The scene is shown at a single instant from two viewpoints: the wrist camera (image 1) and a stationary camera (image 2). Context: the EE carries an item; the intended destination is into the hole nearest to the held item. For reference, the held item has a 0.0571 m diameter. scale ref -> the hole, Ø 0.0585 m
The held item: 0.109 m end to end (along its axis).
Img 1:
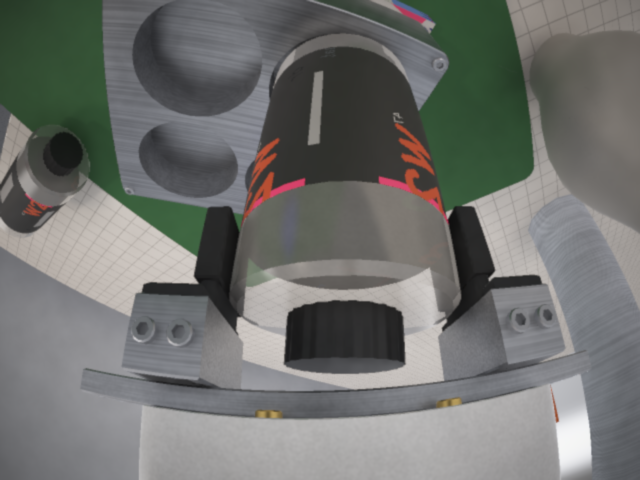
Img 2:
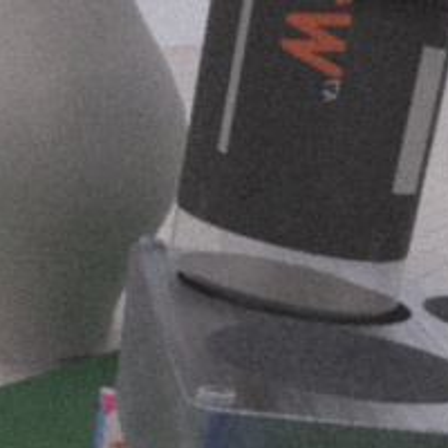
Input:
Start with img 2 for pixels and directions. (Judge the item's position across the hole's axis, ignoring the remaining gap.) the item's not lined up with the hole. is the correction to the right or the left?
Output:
to the right
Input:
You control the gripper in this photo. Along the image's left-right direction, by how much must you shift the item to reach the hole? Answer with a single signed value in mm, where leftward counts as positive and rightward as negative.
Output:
-3.5 mm
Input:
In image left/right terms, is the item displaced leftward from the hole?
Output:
Yes
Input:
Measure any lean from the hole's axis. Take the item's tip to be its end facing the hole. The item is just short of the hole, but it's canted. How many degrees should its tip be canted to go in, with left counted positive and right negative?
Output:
-3°
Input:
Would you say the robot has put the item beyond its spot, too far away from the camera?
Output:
Yes
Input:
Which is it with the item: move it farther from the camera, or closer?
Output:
Move it closer to the camera, 0.9 mm.
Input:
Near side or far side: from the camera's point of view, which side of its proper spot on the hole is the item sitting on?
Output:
Far side
